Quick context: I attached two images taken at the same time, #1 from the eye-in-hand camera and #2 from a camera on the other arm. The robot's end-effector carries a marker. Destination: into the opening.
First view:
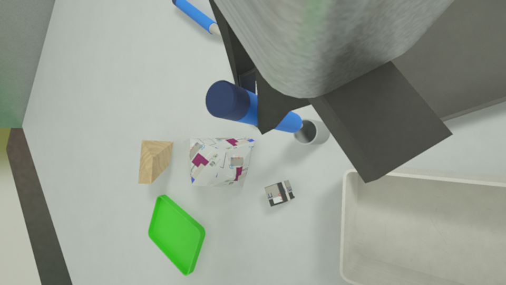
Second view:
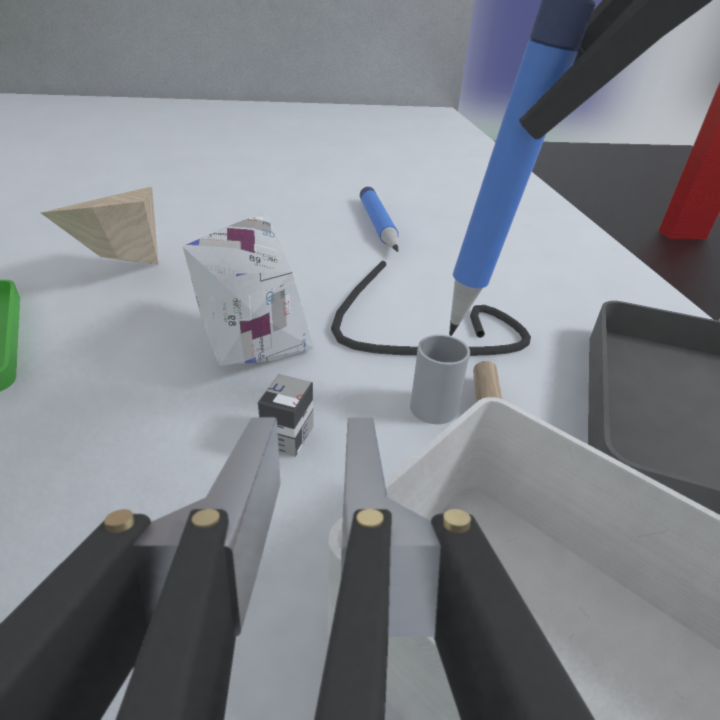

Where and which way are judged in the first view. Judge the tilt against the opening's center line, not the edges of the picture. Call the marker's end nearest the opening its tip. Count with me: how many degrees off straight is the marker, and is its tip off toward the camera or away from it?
7 degrees, away from the camera.
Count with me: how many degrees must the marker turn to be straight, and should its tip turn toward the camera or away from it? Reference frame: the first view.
7 degrees, toward the camera.
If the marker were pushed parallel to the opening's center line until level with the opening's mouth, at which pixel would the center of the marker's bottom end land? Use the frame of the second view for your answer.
[448, 344]
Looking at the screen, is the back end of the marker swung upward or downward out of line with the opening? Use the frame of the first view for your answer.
upward
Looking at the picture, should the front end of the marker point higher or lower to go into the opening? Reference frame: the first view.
higher
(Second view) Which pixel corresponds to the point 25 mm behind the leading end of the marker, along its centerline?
[464, 294]
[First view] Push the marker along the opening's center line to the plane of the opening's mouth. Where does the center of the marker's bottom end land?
[304, 126]
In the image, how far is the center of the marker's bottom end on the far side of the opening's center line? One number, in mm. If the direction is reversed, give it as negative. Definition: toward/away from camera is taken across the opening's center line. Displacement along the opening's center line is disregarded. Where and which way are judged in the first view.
1.0
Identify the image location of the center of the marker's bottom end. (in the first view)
[302, 126]
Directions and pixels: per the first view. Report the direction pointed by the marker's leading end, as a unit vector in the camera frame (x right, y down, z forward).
[0.45, 0.03, 0.89]
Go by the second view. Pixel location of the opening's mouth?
[444, 348]
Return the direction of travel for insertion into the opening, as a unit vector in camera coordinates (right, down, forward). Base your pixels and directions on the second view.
[-0.05, 0.80, 0.59]
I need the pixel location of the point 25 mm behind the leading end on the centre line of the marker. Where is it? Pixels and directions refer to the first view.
[295, 123]
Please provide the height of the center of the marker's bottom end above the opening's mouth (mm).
6.1
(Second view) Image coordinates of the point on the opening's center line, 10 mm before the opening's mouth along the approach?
[446, 332]
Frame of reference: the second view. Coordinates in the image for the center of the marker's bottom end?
[450, 334]
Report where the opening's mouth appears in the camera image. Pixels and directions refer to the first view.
[305, 131]
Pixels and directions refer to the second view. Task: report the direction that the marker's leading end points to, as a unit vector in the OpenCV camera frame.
[-0.17, 0.76, 0.63]
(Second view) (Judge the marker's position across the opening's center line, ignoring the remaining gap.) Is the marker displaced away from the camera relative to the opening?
Yes
